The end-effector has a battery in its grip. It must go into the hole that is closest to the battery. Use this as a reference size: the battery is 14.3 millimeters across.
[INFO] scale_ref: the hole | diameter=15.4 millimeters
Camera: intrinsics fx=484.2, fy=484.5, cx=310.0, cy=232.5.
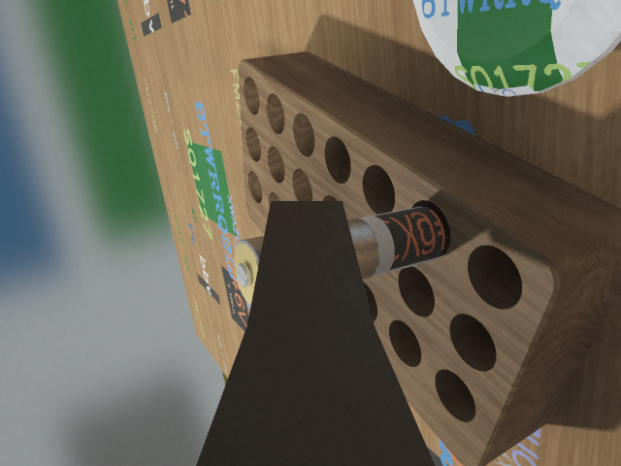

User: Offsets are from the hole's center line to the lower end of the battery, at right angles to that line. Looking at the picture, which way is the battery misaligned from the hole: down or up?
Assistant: Down

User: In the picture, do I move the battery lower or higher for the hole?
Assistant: Move it higher in the picture.

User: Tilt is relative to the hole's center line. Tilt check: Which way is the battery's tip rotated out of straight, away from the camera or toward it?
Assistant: The tip is rotated 5.1° away from the camera.

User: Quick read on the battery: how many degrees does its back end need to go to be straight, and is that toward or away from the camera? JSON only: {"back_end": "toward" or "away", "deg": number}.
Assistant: {"back_end": "away", "deg": 5.1}

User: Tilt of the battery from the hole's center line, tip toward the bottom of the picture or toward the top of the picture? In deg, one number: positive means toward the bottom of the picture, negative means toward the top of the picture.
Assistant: 5.3

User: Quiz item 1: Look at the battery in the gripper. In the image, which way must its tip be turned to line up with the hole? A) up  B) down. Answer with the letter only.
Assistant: A
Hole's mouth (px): [428, 228]
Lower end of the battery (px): [425, 233]
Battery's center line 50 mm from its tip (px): [246, 274]
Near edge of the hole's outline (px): [447, 222]
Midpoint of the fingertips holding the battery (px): [305, 254]
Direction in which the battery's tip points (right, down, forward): [0.85, -0.16, 0.50]
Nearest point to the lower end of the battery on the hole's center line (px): [423, 230]
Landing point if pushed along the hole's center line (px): [430, 231]
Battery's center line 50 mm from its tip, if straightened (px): [246, 297]
